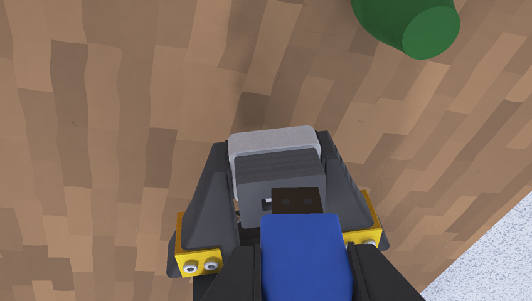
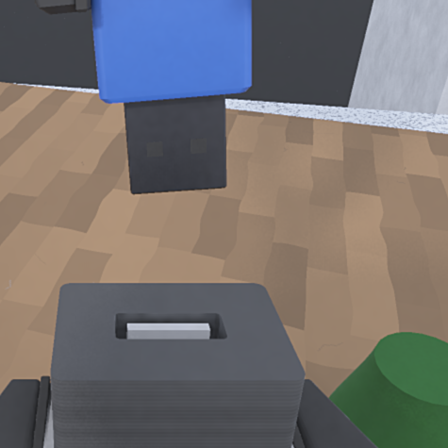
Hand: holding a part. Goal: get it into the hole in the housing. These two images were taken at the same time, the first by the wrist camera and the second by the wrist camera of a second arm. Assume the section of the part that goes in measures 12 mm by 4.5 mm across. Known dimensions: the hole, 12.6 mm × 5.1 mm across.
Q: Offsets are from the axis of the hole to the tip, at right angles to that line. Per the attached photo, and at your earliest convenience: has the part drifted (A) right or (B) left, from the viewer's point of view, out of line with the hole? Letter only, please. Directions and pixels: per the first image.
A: A
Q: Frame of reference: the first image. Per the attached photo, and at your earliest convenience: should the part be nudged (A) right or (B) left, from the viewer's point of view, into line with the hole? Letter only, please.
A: B
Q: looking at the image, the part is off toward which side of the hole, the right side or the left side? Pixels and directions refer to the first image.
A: the right side
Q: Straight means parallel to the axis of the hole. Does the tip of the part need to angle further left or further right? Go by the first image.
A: Further left
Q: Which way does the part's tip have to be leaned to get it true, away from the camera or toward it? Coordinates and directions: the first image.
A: Toward
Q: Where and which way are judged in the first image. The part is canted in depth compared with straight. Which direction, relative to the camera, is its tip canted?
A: Away from the camera
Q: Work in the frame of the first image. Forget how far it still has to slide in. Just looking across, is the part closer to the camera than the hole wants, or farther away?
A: closer
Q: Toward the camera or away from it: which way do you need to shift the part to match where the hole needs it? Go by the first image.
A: Away
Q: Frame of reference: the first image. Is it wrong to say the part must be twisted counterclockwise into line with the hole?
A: No
